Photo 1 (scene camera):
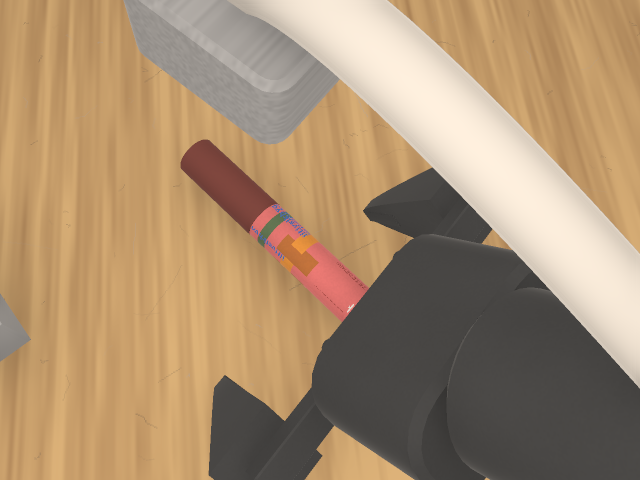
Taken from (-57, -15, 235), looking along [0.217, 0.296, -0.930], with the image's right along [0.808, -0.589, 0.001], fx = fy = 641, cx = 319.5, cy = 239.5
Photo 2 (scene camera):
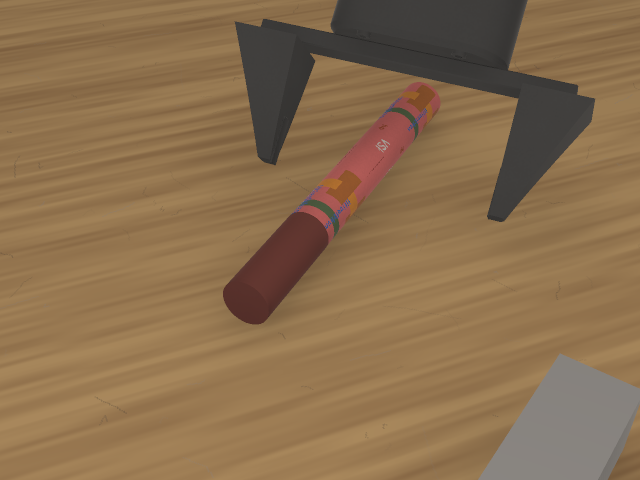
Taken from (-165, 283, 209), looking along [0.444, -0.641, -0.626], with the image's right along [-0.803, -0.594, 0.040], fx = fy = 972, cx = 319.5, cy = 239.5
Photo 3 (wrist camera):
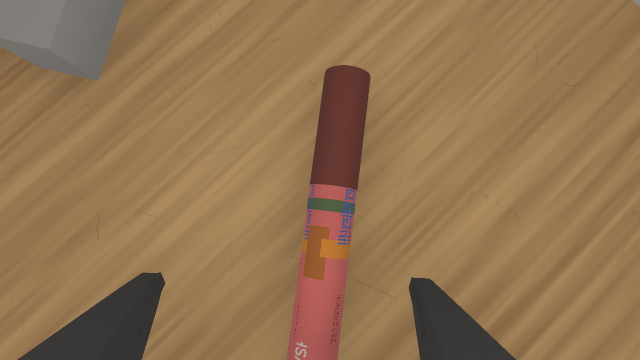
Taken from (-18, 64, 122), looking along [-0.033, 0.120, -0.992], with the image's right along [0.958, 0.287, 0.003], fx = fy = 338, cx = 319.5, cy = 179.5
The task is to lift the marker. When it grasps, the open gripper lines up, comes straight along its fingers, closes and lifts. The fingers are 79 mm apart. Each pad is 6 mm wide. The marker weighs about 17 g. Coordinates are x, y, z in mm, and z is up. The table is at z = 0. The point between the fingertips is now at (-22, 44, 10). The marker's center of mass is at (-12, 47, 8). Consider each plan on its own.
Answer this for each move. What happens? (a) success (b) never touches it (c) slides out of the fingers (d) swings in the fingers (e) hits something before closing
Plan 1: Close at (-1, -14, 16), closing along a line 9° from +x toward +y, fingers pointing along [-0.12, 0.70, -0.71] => c
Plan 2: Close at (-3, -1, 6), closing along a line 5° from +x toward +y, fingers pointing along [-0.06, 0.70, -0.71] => a
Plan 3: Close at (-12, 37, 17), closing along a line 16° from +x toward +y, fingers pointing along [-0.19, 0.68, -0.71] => c
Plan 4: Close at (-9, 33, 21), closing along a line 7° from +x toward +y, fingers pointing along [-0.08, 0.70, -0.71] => b
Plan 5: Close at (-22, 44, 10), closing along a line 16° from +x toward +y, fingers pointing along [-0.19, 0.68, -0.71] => a
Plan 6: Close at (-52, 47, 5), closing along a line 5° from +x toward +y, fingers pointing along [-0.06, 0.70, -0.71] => e
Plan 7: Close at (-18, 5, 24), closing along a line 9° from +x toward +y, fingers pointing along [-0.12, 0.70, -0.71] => b
